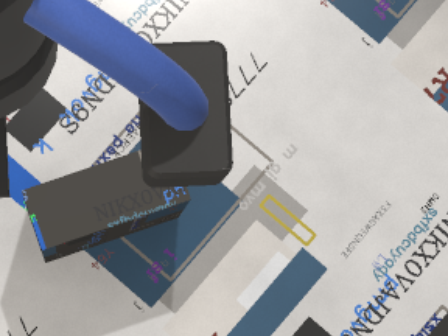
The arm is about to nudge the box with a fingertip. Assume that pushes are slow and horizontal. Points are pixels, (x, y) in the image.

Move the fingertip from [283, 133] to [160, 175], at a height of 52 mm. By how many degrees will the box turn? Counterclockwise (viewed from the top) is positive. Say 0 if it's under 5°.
0

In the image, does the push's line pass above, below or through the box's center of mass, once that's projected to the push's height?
Through it
